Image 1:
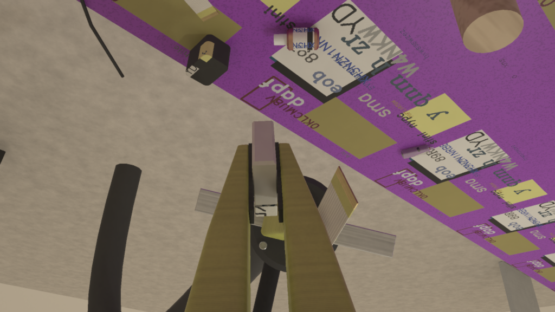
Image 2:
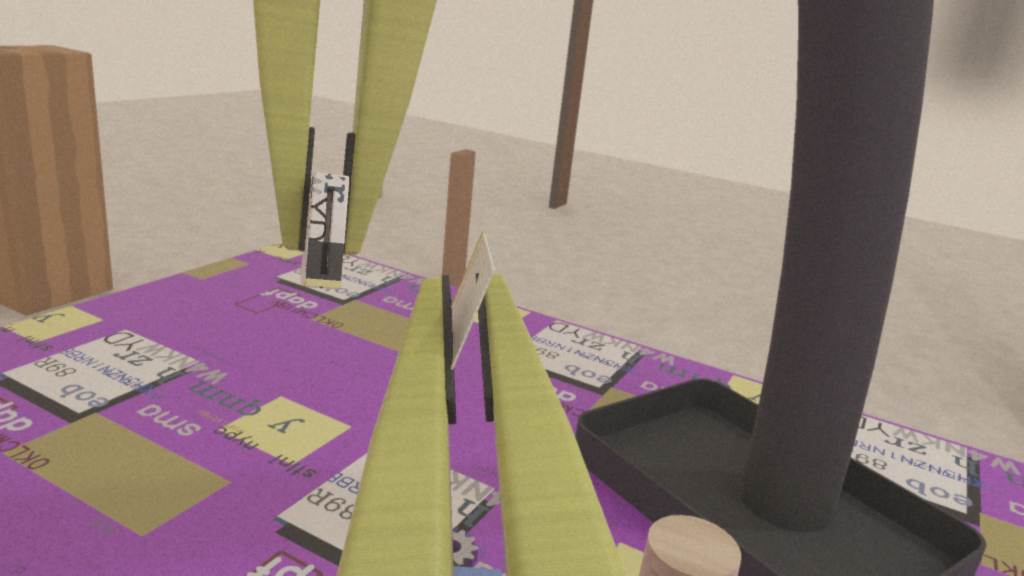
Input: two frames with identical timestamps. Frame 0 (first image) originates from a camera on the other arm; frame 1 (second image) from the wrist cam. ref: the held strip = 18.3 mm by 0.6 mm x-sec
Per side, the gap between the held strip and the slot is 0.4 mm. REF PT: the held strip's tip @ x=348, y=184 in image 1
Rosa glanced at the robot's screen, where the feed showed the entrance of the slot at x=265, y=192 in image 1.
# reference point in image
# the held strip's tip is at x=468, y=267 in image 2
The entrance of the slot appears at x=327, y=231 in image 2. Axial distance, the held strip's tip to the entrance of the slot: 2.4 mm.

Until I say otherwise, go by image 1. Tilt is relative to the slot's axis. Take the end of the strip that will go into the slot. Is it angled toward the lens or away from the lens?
Toward the lens
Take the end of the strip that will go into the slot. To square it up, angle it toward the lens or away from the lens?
Away from the lens
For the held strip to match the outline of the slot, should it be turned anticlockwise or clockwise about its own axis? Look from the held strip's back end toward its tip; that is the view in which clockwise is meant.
Anticlockwise
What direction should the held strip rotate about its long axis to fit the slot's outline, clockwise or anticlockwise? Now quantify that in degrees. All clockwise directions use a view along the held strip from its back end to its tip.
Anticlockwise, 16°
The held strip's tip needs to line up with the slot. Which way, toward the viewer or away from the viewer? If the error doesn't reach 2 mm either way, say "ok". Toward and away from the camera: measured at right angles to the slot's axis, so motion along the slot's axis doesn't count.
Toward
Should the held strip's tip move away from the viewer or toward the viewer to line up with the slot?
Toward
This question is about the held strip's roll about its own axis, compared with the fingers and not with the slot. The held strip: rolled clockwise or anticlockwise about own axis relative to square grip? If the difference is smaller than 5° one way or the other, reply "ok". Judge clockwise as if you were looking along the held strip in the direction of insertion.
Clockwise
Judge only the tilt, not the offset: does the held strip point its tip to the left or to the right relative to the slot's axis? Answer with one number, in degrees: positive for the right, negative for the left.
14
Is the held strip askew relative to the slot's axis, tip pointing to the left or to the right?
Right
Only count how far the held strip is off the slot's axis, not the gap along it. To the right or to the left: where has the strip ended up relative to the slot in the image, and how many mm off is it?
To the right, 31 mm
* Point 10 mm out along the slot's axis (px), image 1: x=266, y=211
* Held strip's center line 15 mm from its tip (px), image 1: x=336, y=206
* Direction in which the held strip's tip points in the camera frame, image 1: [0.21, -0.65, -0.73]
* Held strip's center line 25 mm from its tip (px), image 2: x=470, y=289
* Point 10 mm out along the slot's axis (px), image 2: x=331, y=228
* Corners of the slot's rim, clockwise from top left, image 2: x=327, y=187, x=333, y=188, x=327, y=274, x=320, y=273
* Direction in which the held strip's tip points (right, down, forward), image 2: [-0.07, -0.20, 0.98]
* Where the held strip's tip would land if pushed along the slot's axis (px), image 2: x=465, y=267
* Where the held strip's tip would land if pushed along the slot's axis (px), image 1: x=348, y=179
